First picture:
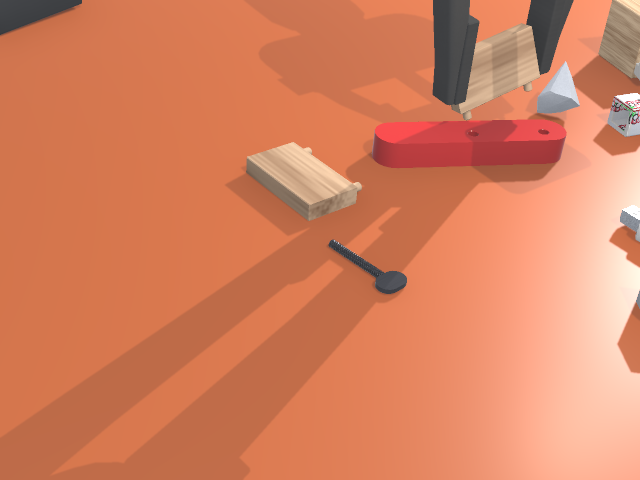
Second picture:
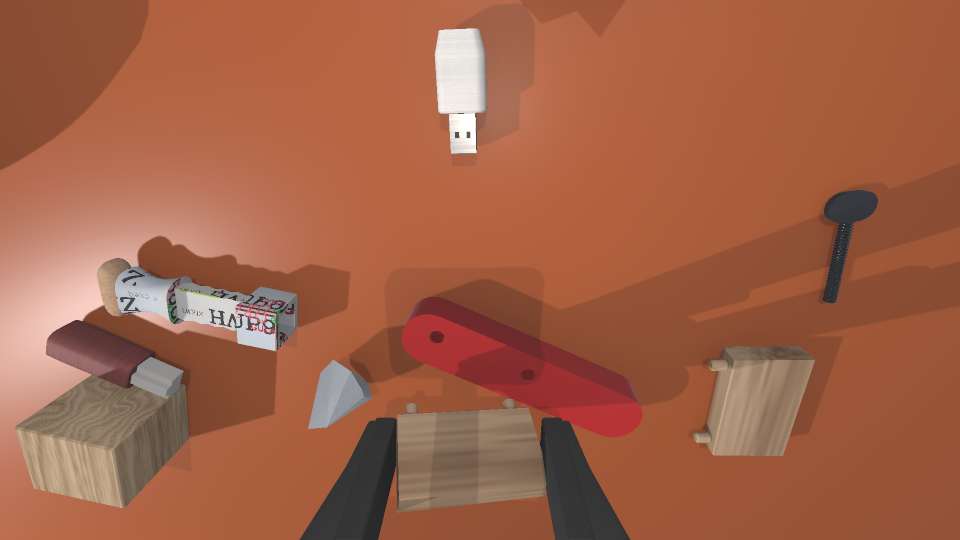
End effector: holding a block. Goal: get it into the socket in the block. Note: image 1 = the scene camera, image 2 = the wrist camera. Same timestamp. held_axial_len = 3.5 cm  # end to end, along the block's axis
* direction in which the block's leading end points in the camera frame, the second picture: [-0.18, -0.61, 0.77]
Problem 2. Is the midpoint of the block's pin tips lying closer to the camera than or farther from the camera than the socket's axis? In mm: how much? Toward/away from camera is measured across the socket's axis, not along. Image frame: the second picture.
farther, 18.1 mm
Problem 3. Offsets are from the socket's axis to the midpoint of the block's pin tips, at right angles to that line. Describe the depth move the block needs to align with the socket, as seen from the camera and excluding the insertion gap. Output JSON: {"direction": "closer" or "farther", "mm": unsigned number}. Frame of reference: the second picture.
{"direction": "closer", "mm": 18.1}
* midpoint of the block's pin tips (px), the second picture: (461, 402)
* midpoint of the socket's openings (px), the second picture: (483, 356)
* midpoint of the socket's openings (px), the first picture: (508, 132)
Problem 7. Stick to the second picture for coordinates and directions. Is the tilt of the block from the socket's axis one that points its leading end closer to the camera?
yes
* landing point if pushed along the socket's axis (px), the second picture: (462, 392)
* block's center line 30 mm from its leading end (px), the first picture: (487, 50)
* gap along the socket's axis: 5.9 mm
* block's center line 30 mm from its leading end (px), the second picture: (474, 483)
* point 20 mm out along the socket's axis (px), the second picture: (479, 392)
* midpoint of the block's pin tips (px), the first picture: (498, 104)
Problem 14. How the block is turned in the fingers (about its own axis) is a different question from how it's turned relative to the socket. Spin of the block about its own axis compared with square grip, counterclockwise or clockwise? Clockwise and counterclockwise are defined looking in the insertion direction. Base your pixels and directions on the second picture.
clockwise
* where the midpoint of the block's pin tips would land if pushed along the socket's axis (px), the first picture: (496, 114)
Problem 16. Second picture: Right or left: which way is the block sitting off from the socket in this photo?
left
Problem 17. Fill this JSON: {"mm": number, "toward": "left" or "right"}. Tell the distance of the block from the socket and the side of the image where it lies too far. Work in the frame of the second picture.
{"mm": 6.1, "toward": "left"}
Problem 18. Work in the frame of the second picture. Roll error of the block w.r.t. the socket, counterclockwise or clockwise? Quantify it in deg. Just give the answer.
counterclockwise, 15°
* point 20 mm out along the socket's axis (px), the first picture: (516, 96)
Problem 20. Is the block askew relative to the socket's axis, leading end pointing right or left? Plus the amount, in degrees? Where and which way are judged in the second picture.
left, 15°
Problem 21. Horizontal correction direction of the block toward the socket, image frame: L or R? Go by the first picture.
R
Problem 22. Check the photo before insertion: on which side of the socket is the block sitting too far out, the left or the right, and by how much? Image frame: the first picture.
The left, 7.9 mm
